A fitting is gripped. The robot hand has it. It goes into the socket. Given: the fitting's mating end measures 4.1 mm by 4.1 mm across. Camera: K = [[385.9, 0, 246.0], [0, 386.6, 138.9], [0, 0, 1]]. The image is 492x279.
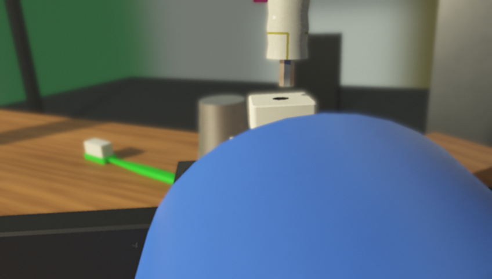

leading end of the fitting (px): [286, 85]
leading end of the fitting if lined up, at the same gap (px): [280, 86]
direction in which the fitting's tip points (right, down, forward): [0.00, 0.96, 0.29]
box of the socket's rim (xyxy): [272, 96, 289, 100]
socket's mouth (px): [280, 98]

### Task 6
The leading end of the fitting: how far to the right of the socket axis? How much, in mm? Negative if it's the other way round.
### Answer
1.6
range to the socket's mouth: 10.7 cm

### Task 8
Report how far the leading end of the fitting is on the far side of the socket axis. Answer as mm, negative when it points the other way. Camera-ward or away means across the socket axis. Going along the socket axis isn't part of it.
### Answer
0.6
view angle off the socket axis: 79°
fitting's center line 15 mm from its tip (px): [287, 28]

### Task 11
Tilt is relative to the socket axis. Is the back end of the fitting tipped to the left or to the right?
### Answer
right
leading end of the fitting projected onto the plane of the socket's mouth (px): [286, 97]
